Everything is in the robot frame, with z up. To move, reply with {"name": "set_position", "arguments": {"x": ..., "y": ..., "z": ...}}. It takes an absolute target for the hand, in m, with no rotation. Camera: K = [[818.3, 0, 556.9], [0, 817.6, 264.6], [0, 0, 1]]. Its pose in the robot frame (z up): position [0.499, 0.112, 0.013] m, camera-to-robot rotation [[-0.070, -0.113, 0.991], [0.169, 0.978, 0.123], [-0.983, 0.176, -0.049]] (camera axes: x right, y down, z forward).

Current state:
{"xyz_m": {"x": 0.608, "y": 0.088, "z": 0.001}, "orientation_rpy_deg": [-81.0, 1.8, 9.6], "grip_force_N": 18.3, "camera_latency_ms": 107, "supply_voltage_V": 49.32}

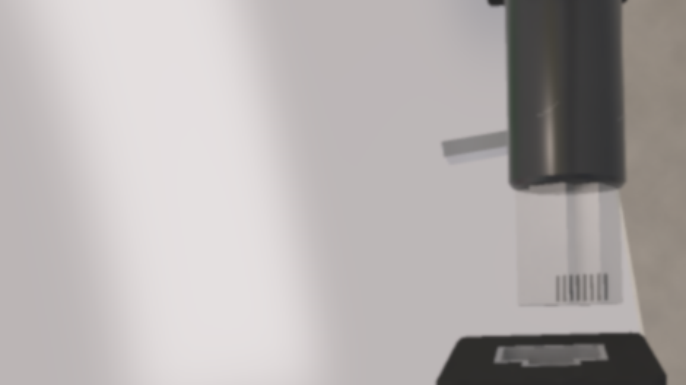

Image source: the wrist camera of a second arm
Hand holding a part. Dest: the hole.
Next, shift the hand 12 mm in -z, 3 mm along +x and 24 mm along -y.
{"name": "set_position", "arguments": {"x": 0.611, "y": 0.064, "z": -0.011}}
